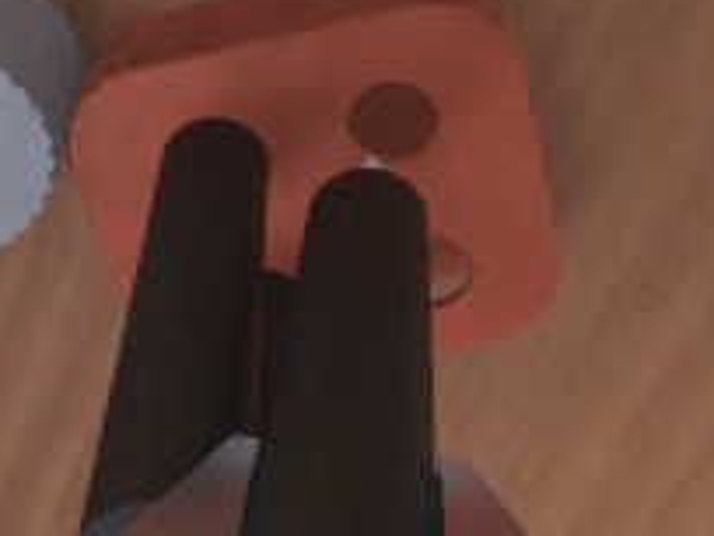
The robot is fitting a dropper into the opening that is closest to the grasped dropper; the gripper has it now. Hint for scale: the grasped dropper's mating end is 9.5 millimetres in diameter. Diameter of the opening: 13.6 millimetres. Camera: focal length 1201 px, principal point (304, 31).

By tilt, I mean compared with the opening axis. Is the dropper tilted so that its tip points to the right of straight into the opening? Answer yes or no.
yes
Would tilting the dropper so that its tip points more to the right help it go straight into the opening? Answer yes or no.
no
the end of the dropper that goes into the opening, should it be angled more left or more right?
left
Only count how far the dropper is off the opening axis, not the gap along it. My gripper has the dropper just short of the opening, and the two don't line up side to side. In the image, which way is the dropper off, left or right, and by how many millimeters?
Left, 3.7 mm
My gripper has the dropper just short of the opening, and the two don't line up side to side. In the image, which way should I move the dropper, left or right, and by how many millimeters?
Right, 3.7 mm
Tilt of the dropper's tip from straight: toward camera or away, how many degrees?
Away, 7°
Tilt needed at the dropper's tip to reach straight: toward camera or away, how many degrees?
Toward, 7°
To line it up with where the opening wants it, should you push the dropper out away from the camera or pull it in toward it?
Pull in
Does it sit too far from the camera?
Yes.
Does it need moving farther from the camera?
No.
